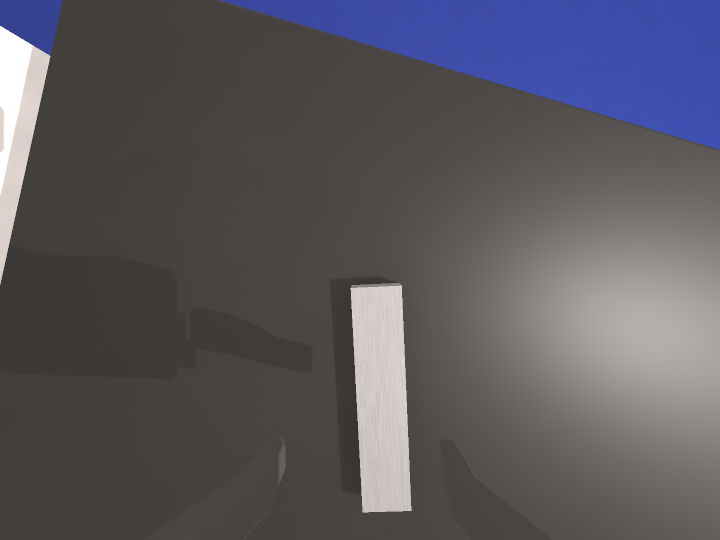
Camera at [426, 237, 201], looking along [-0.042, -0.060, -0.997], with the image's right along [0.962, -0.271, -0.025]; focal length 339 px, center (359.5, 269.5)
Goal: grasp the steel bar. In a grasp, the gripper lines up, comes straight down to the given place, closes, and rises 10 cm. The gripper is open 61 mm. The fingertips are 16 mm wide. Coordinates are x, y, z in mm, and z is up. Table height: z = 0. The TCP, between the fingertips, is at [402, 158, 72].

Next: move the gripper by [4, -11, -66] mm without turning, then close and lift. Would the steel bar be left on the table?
No

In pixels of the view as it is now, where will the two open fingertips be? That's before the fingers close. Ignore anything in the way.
[325, 400] and [428, 404]

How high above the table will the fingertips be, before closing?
6 mm

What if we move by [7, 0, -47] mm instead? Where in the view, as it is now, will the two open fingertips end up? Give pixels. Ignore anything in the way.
[320, 395] and [434, 399]

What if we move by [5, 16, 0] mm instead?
[287, 412] and [442, 418]

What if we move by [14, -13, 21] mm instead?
[321, 515] and [503, 523]

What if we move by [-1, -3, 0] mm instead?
[285, 459] and [438, 465]

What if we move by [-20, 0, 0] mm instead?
[238, 464] and [390, 470]

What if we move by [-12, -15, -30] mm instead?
[284, 448] and [409, 454]

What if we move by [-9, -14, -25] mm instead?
[289, 452] and [418, 457]

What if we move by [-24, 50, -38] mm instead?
[230, 326] and [351, 330]
